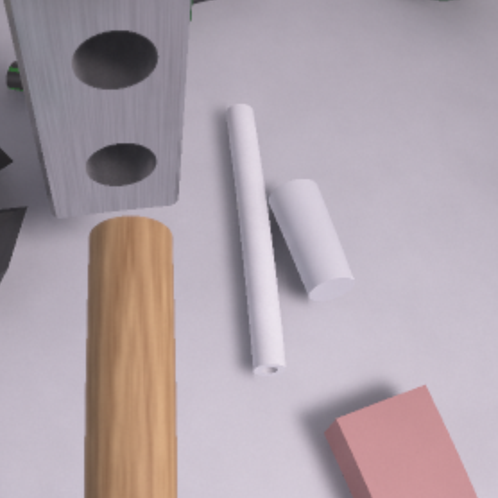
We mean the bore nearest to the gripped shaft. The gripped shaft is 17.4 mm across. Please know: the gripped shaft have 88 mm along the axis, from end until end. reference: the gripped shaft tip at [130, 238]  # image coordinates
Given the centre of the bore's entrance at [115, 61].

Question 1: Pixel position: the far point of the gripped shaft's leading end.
[134, 258]
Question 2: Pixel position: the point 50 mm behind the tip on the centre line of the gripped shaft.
[130, 469]
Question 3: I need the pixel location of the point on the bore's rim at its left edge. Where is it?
[72, 67]
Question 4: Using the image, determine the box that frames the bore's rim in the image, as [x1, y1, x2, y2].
[71, 30, 157, 89]
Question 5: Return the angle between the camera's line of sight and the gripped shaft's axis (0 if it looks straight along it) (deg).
58 degrees
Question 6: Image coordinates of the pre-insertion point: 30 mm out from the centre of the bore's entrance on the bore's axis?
[129, 148]
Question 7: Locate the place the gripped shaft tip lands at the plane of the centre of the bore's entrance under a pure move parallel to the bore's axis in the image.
[104, 67]
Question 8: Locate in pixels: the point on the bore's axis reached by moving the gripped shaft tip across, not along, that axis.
[143, 232]
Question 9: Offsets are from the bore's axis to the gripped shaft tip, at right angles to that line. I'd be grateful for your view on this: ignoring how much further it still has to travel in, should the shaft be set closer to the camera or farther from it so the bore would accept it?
closer
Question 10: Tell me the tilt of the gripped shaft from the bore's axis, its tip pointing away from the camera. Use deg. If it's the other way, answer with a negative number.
0
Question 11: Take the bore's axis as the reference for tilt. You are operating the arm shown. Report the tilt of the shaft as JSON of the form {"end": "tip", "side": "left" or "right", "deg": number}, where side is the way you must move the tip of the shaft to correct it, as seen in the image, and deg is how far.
{"end": "tip", "side": "left", "deg": 7}
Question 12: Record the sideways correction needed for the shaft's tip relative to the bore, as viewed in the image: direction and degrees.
Left, 7°
